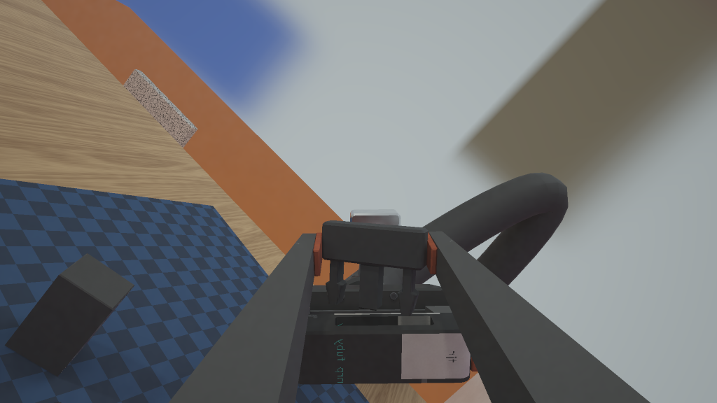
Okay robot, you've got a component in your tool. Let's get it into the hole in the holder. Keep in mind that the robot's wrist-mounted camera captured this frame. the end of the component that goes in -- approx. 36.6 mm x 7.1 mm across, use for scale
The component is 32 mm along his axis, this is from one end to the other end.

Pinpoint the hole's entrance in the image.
(383,320)

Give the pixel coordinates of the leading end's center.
(370,307)

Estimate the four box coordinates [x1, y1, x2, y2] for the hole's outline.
[334, 316, 434, 325]

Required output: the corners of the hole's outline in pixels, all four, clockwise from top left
(335,316), (430,316), (434,324), (334,325)

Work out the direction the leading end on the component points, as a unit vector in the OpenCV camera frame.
[-0.04, 1.00, 0.08]

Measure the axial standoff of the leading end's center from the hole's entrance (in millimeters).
3.5

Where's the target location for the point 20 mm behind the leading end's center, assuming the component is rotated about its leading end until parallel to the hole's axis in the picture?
(370,258)

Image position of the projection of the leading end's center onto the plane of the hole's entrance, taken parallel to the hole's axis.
(370,315)

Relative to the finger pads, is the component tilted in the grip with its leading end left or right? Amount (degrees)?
3 degrees left

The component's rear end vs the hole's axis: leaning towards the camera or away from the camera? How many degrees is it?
7 degrees away

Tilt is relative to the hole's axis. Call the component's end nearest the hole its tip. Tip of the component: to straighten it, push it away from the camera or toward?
Away

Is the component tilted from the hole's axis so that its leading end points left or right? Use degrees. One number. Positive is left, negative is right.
2

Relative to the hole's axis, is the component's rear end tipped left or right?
right

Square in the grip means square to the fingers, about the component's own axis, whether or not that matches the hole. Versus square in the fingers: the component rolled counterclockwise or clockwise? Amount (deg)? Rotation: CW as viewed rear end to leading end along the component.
21 degrees clockwise

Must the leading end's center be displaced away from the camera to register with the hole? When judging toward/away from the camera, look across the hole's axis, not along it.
no

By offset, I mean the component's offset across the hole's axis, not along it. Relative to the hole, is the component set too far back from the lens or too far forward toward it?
Too far back from the lens, 4.3 mm.

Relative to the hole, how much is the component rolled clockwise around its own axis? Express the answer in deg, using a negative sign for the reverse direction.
21
